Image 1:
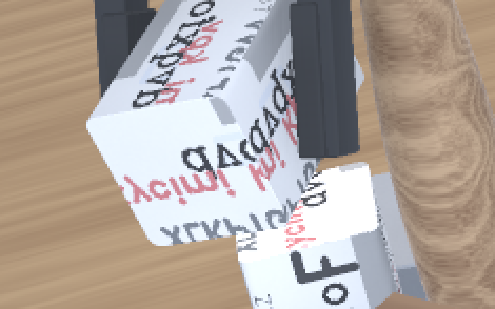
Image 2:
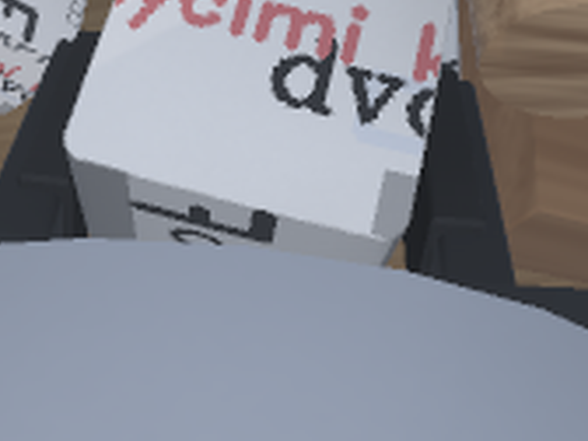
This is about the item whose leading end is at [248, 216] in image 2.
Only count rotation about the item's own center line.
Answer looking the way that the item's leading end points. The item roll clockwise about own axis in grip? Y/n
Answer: yes
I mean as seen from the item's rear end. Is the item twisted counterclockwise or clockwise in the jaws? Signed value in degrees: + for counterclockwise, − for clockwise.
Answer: -9
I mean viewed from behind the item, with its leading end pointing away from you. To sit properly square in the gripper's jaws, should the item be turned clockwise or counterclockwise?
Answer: counterclockwise
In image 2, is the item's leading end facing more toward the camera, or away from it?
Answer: away
